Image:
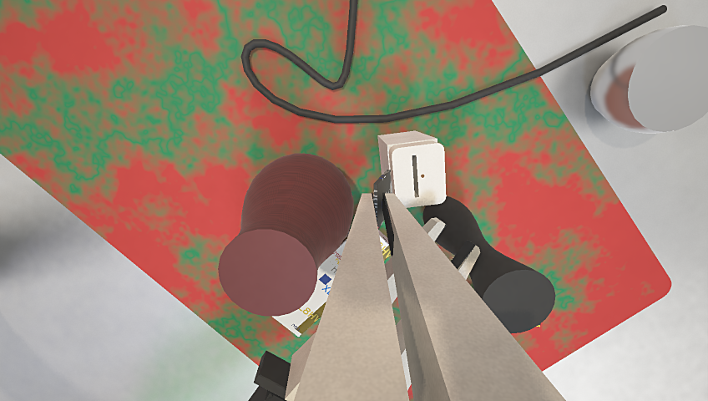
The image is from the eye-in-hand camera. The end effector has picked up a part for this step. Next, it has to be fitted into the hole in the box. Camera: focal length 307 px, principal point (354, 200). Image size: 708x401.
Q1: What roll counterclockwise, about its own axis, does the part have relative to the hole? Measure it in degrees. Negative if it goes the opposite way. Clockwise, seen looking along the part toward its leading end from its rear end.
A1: -7
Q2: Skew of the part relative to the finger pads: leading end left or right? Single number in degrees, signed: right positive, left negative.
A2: 17
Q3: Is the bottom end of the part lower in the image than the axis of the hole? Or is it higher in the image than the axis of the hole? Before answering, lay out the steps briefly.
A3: Leading end at (388, 190), hole at (415, 176)
Gap along the axis ≈ 2.5 mm
Pushed straight in, it lands at (387, 189)
Its miss has a component of 12.5 px toward the bottom of the picture
Scale that way ≈ 1.72 px/mm
Offset = 12.5 / 1.72 = 7.3 mm
Answer: lower
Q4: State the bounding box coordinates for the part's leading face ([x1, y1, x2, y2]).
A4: [385, 169, 390, 210]
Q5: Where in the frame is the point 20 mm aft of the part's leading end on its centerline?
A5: (380, 201)
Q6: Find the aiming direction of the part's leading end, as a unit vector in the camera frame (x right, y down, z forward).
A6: [0.29, -0.30, 0.91]
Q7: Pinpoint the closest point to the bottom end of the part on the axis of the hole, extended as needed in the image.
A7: (416, 177)
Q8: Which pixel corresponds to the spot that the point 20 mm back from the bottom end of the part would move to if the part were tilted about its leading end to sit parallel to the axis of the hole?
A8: (392, 200)
